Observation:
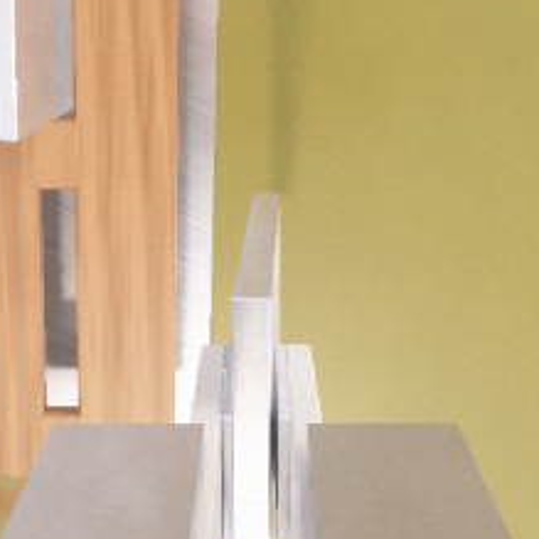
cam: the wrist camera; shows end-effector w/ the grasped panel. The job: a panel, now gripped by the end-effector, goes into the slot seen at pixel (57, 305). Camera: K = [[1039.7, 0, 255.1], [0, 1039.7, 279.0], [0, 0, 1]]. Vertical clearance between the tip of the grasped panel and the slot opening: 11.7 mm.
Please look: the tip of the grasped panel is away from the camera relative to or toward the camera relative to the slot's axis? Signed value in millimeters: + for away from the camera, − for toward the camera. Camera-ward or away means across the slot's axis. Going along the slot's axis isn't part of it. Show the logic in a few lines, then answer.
Tip at (266, 309), slot at (57, 305)
Gap along the axis ≈ 11.7 mm
Pushed straight in, it lands at (265, 289)
Its miss has a component of 77.5 px toward the camera
Scale that way ≈ 5.82 px/mm
Offset = 77.5 / 5.82 = 13.3 mm
Answer: -13.3
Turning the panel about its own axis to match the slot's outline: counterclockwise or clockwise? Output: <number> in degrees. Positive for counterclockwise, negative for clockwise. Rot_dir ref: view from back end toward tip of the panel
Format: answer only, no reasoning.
-2
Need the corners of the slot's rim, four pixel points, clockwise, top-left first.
(36, 189), (74, 190), (77, 414), (42, 413)
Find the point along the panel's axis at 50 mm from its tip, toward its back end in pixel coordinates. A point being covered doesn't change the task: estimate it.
(254, 441)
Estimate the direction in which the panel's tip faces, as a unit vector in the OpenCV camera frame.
[0.04, -0.25, 0.97]
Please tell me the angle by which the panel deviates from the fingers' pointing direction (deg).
2 degrees
